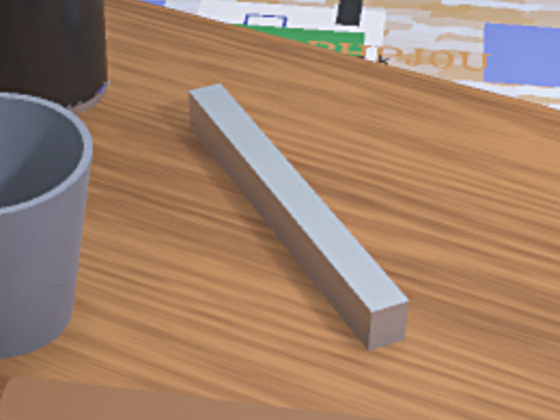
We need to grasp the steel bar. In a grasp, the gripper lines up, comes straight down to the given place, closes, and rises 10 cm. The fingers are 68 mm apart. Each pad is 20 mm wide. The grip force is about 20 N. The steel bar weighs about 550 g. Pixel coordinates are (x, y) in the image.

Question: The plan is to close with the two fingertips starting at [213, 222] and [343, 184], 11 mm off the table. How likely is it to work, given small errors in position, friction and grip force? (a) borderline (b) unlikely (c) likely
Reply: c
